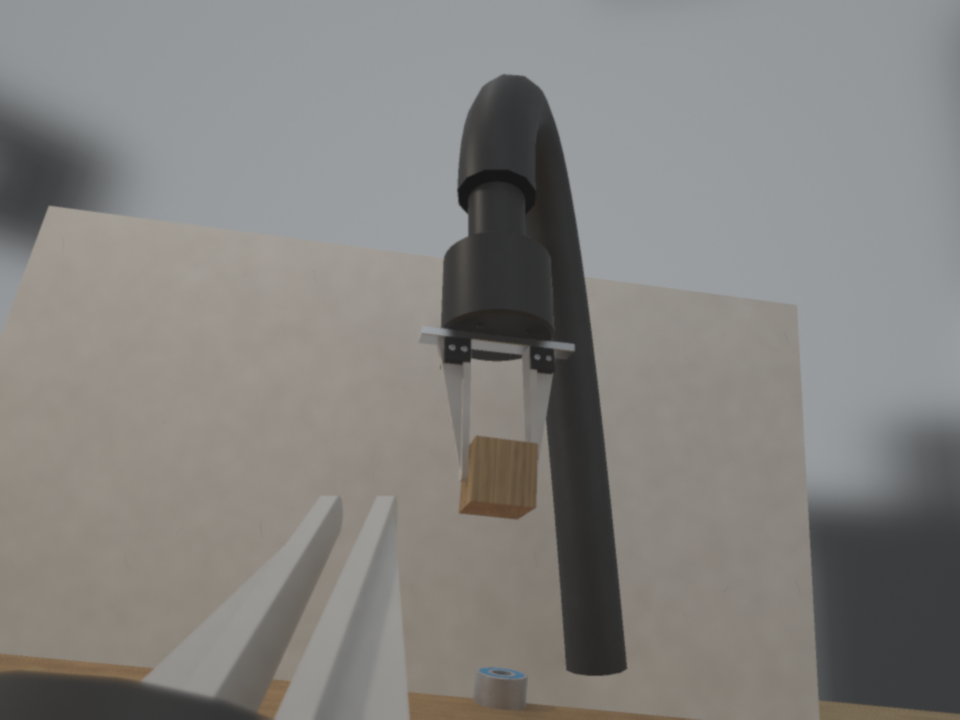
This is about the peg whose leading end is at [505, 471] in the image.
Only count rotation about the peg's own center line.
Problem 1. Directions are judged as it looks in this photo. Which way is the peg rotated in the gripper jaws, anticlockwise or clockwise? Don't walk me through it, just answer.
Clockwise
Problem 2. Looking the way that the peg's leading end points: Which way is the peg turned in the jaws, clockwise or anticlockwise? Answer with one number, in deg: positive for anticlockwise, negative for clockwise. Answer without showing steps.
+4
